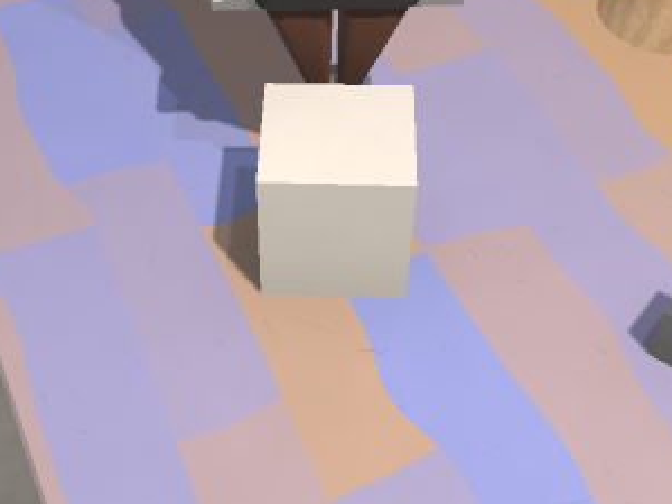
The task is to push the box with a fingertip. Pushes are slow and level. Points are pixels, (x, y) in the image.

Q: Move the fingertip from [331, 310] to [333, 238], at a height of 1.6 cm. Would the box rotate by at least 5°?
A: No
